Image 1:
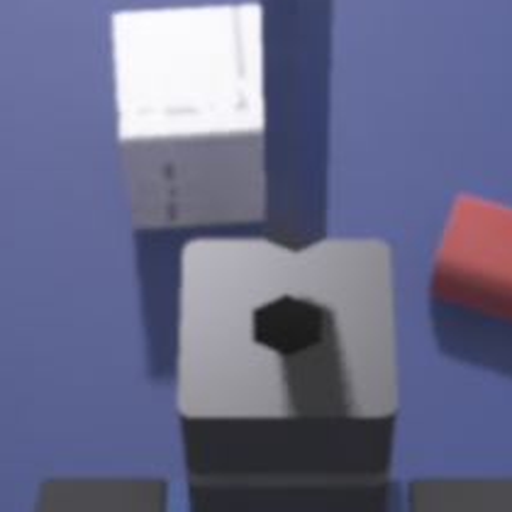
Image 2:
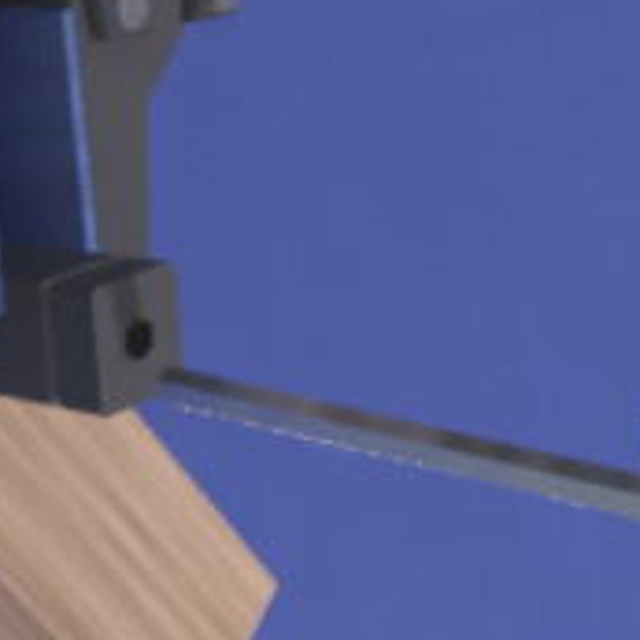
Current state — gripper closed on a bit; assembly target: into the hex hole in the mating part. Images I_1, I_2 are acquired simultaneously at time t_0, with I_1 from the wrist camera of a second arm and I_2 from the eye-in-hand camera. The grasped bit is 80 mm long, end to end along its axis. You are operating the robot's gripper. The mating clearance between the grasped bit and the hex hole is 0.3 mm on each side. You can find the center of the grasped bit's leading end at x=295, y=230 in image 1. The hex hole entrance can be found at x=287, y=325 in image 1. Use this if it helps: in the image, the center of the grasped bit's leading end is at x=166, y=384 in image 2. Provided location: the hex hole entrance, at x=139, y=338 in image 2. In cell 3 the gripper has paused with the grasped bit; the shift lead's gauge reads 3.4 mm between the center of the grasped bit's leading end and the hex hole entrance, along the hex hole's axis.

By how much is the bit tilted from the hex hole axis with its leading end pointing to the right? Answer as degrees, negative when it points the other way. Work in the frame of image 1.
0
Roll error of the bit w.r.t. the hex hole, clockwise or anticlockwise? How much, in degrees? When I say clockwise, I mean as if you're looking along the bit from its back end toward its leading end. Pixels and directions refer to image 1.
2 deg anticlockwise
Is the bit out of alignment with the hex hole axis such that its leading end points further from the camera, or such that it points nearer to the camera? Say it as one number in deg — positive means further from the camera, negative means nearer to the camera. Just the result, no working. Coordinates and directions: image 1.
-3
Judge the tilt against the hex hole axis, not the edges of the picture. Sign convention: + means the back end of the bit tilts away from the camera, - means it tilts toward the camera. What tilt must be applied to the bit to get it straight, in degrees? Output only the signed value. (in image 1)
-3
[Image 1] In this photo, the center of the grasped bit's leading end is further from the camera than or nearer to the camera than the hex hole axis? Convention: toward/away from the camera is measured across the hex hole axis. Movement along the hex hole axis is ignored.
further
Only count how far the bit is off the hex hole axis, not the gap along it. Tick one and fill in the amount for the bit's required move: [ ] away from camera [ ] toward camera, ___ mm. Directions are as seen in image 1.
Toward camera, 3.9 mm
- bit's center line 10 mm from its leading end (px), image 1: x=295, y=83
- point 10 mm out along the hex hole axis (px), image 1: x=287, y=198
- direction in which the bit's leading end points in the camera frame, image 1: [0.00, 0.52, 0.85]
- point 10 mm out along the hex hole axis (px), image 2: x=220, y=351
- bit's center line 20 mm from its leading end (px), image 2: x=338, y=425
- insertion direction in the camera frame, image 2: [-0.78, -0.02, 0.63]
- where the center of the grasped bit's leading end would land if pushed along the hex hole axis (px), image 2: x=140, y=379
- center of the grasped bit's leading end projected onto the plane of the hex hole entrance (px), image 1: x=294, y=271
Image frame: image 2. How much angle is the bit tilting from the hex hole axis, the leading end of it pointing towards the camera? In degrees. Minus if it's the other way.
1
